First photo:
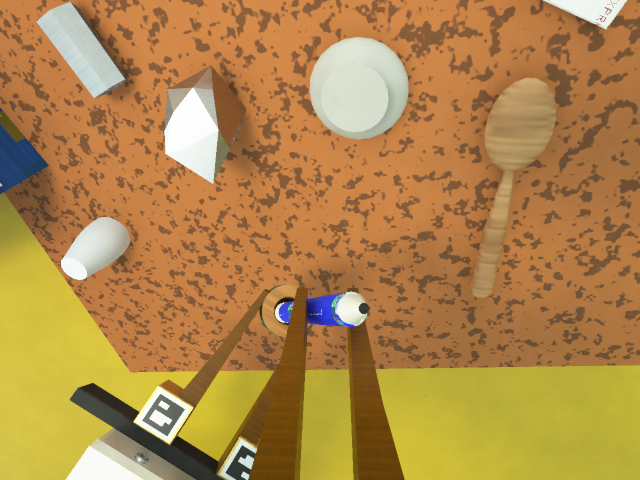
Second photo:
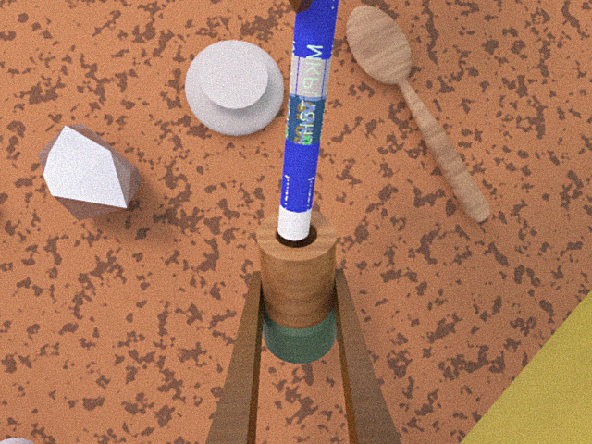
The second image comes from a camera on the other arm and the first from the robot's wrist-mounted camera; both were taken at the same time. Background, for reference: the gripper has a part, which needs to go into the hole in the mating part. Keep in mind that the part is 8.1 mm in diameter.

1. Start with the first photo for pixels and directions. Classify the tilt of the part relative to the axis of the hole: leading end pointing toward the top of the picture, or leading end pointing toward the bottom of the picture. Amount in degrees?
down, 1.5 degrees
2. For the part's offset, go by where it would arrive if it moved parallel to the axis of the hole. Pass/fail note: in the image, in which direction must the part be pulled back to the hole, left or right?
Right
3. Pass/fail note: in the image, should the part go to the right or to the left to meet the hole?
To the right
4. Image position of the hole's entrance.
(288, 310)
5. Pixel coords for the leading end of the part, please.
(284, 312)
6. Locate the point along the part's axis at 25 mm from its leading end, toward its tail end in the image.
(297, 311)
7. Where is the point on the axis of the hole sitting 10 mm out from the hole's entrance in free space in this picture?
(289, 311)
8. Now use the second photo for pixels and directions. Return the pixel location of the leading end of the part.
(292, 234)
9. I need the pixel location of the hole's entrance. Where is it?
(296, 232)
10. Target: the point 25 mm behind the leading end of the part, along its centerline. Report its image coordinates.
(302, 145)
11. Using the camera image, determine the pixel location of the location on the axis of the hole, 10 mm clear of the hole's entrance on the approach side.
(295, 202)
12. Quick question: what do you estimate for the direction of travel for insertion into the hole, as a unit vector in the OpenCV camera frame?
[0.02, 0.78, 0.63]
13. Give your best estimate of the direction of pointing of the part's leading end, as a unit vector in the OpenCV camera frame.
[-0.09, 0.84, 0.54]
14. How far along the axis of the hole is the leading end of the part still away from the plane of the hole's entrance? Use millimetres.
0.9 mm
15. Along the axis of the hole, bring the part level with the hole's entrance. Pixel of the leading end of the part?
(293, 236)
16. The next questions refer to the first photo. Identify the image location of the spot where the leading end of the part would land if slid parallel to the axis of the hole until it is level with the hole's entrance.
(284, 312)
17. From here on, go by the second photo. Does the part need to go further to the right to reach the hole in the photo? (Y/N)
Y
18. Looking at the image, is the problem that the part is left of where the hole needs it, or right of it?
It's left of it.
